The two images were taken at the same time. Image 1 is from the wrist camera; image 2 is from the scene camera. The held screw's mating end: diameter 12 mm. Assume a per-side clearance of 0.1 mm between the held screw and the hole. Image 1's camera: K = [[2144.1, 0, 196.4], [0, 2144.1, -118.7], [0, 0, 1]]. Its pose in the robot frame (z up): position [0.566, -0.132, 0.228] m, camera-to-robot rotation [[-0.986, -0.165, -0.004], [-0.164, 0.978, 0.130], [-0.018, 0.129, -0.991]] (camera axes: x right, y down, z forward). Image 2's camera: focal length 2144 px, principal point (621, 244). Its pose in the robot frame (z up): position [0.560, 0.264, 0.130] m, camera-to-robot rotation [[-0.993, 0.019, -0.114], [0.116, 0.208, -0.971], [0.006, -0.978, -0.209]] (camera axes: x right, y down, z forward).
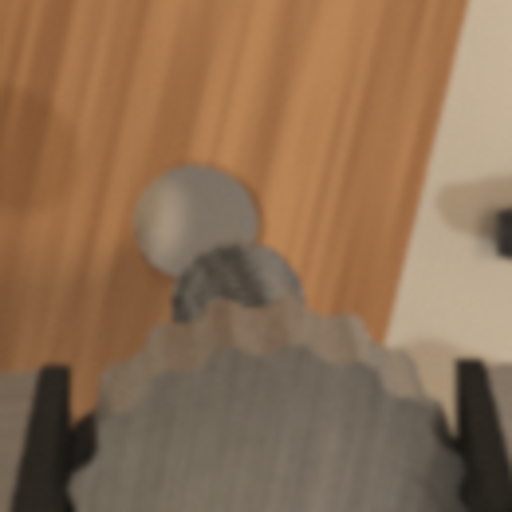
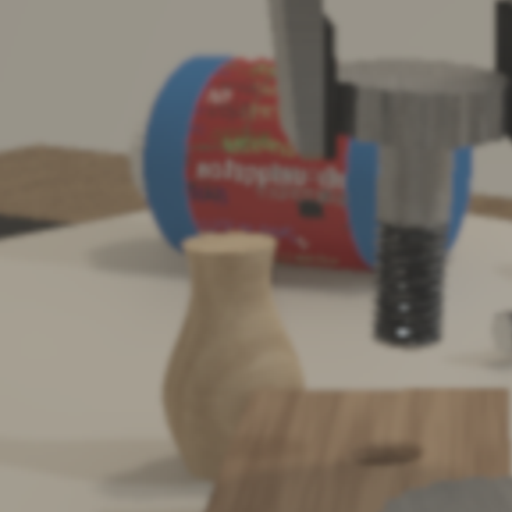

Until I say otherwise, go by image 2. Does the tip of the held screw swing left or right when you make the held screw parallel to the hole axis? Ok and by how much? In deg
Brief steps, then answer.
Tip at (406, 339)
30 mm back along its center line: (415, 157)
If it were straight, that would be at (404, 154)
The difference has a component of 11.8 px right
At about 6.39 px/mm, that's 11.8 / 6.39 = 1.8 mm
Its rear end leans asin(1.8 / 30) = 3° that way, so its tip points left
Answer: Right, 3 degrees

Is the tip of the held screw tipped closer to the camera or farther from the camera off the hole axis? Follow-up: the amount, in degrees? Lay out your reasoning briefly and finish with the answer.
If it were straight, the held screw would be seen about 75° from end-on
It's seen about 72° from end-on
Its rear end leans 75 - 72 = 3° closer to the camera, so its tip points farther from the camera
Answer: Farther, 3 degrees

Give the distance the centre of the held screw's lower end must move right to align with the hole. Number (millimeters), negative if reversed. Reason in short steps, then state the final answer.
Tip at (406, 339), hole at (383, 452)
Gap along the axis ≈ 18.9 mm
Pushed straight in, it lands at (408, 451)
Its miss has a component of 25.6 px right
Scale that way ≈ 6.2 px/mm
Offset = 25.6 / 6.2 = 4.1 mm
Answer: -4.1

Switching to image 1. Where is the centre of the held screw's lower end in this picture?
(237, 299)

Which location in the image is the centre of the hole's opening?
(195, 228)

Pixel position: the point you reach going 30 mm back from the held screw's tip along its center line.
(257, 452)

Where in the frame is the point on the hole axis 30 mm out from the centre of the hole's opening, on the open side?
(188, 332)

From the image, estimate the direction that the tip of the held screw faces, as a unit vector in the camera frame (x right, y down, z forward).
[-0.03, -0.19, 0.98]

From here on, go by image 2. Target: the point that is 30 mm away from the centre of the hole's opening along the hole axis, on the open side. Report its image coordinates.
(379, 272)

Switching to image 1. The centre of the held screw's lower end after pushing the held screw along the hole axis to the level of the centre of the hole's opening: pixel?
(236, 236)
